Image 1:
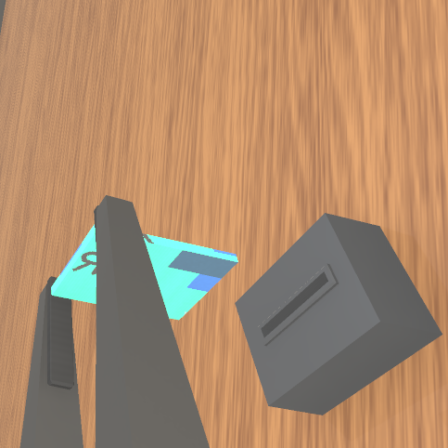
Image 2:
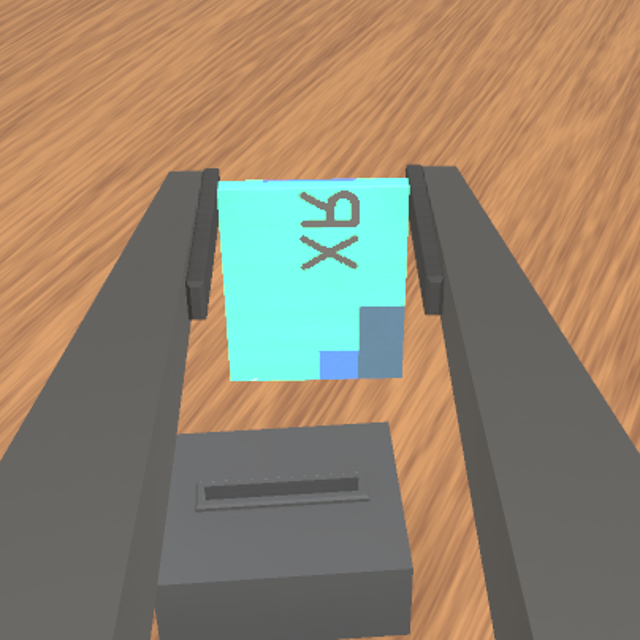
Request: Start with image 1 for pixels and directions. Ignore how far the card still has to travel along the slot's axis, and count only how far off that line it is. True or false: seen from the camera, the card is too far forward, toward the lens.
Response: True
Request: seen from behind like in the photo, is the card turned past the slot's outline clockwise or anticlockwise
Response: clockwise
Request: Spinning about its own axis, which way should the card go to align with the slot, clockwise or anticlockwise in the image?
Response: It should go anticlockwise.
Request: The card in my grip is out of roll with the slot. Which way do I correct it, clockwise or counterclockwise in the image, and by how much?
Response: Counterclockwise, by 3°.
